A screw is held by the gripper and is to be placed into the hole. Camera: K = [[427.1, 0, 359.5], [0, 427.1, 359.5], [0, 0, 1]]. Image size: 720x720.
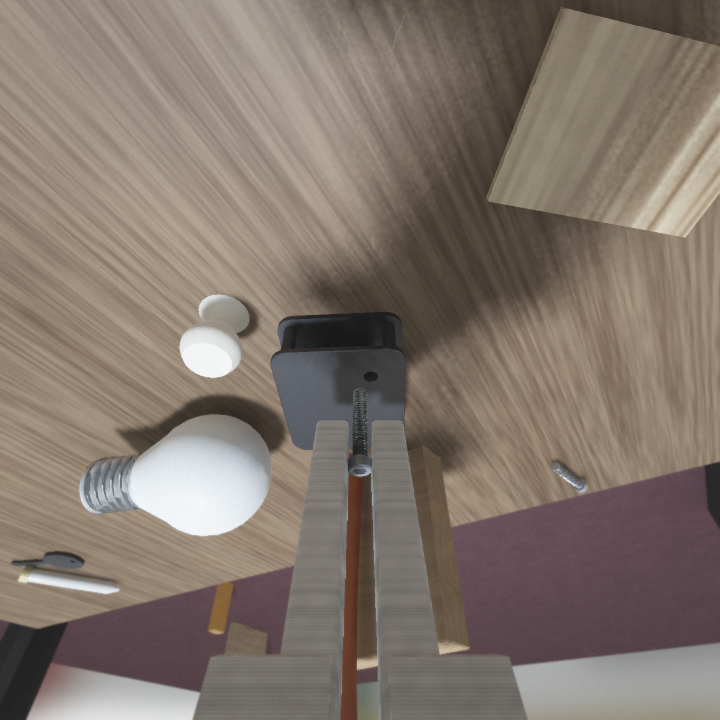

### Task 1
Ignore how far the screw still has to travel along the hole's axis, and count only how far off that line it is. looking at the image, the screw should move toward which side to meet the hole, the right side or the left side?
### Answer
the right side
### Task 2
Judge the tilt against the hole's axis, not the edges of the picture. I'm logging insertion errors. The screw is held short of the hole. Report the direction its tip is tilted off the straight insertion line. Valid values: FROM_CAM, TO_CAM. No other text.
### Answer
TO_CAM
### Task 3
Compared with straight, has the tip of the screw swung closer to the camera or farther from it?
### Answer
closer
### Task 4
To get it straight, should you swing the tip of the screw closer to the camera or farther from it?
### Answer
farther
